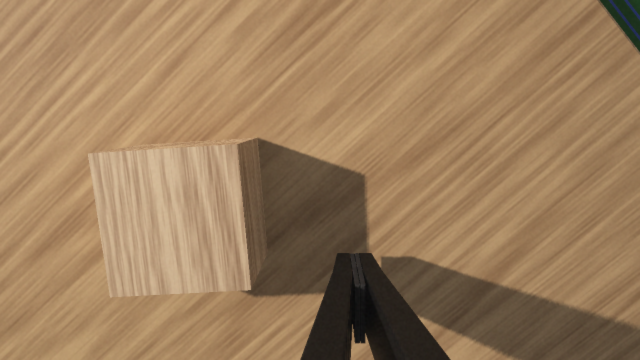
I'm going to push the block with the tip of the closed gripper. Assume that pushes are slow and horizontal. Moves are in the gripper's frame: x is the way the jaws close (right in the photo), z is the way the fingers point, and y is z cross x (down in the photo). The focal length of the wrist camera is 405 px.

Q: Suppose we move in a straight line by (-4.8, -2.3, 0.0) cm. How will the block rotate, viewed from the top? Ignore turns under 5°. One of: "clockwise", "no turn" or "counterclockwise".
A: no turn

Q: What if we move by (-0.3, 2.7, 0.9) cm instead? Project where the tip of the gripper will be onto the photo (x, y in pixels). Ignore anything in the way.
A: (346, 328)

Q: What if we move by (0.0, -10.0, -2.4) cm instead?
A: (359, 0)

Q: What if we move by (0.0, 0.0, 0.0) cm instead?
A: (354, 277)

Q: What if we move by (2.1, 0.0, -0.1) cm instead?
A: (408, 278)

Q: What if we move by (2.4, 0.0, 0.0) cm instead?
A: (413, 277)

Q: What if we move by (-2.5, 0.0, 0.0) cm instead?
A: (293, 277)
